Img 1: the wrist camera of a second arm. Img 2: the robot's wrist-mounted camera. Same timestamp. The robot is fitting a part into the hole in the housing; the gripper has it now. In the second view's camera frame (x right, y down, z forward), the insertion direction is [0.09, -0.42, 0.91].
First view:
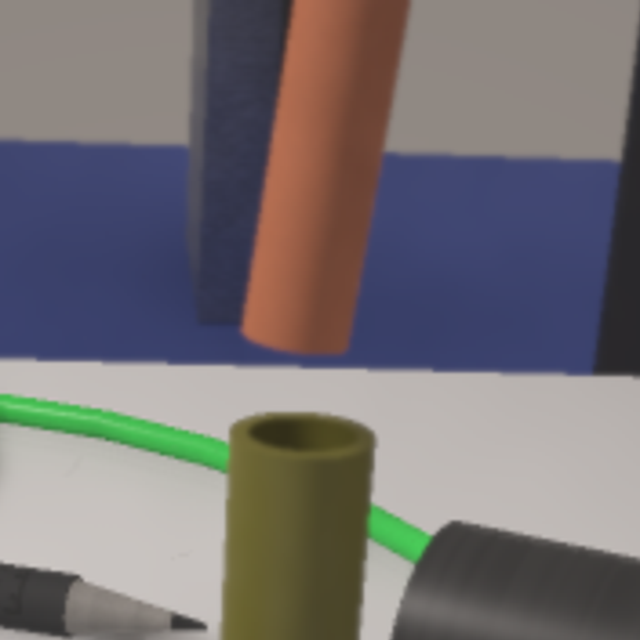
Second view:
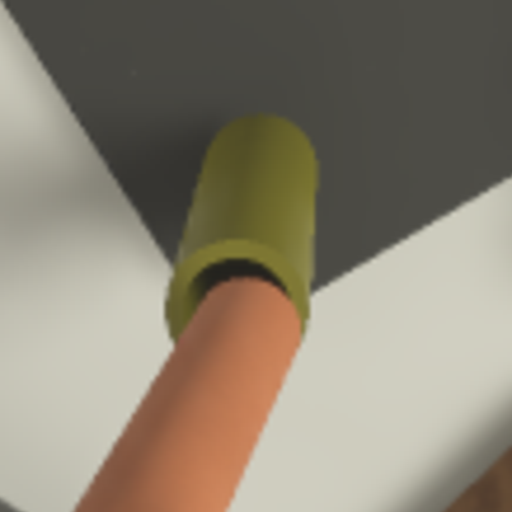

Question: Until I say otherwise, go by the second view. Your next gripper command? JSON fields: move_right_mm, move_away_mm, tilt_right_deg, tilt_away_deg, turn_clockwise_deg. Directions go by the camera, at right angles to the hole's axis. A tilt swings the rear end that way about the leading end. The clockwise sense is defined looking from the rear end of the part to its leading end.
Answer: {"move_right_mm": -1.3, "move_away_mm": 1.1, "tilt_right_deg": 6, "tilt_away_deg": -2, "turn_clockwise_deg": 0}
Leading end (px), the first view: (295, 339)
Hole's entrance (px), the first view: (302, 434)
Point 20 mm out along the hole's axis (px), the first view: (316, 221)
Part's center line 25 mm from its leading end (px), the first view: (343, 57)
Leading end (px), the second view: (247, 330)
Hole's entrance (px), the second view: (236, 311)
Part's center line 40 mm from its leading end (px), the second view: (164, 489)
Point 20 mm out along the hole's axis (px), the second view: (225, 374)
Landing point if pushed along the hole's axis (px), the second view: (251, 302)
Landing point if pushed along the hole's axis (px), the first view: (289, 437)
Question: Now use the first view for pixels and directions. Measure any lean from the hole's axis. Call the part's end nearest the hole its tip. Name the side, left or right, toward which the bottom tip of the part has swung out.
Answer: left
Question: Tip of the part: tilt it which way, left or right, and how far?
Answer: 6° to the right
